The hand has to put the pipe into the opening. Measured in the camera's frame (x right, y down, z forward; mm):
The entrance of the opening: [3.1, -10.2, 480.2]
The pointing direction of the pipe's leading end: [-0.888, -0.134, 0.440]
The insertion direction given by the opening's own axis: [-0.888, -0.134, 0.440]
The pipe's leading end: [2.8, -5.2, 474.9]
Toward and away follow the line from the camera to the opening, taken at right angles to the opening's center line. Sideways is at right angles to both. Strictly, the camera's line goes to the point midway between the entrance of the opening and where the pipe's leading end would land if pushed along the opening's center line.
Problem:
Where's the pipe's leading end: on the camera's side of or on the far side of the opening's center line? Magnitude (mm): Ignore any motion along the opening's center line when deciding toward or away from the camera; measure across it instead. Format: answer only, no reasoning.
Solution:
Camera's side, 4.6 mm
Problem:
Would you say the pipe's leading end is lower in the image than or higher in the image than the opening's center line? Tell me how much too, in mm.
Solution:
Lower, 4.9 mm
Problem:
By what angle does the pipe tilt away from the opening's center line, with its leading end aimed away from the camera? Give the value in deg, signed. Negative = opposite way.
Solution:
0
